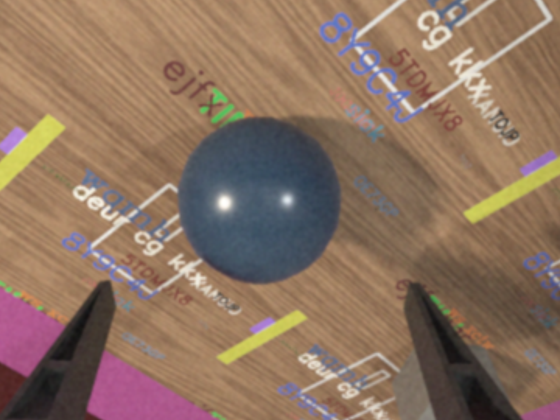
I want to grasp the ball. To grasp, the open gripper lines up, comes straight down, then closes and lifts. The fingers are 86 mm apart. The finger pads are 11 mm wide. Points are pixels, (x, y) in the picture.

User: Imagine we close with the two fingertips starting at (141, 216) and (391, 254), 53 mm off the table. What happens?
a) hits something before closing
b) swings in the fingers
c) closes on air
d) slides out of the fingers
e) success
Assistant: d
